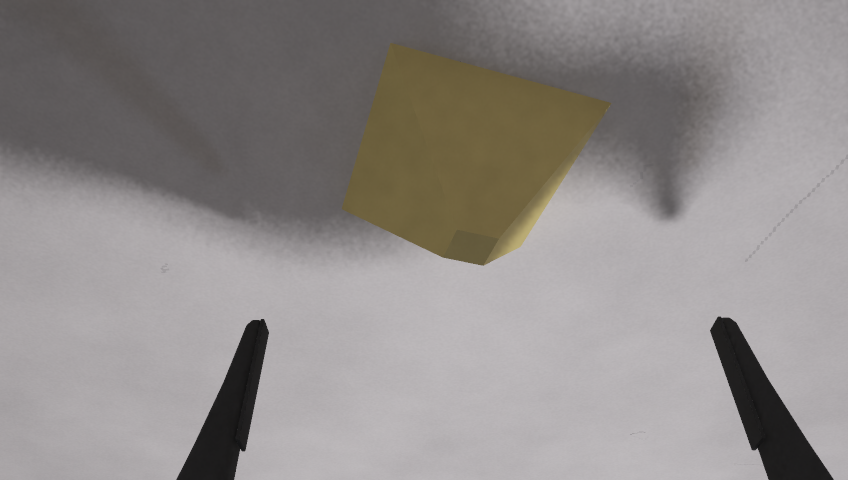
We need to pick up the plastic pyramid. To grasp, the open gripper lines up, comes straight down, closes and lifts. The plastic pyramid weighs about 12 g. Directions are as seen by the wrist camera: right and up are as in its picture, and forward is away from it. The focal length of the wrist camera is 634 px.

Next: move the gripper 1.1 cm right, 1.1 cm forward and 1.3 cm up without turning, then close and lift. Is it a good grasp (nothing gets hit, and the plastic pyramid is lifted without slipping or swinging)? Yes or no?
No
